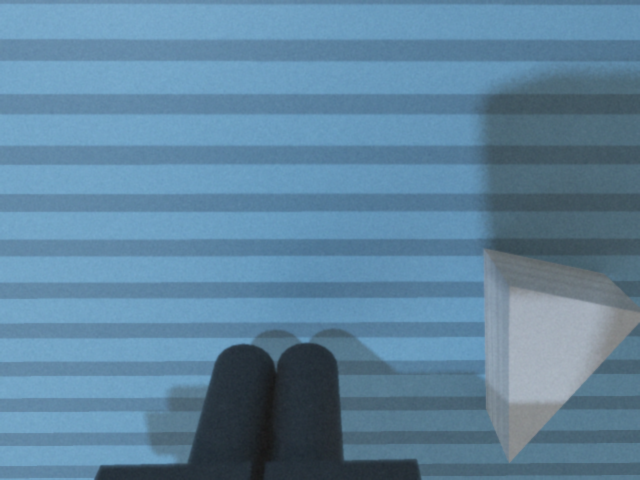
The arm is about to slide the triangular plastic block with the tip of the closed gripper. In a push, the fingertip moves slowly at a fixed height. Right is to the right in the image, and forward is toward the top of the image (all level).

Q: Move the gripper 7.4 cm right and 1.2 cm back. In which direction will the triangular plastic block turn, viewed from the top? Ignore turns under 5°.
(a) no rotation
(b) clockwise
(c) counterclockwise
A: c

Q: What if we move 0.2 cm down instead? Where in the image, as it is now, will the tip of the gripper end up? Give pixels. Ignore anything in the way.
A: (277, 368)
